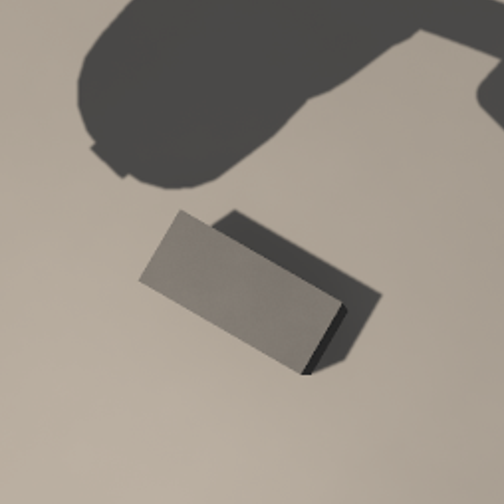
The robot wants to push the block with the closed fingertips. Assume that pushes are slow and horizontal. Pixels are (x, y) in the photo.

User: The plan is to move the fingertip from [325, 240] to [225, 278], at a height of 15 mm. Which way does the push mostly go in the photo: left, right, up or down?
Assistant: left

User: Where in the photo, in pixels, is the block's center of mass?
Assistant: [249, 296]

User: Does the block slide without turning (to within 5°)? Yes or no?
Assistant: No
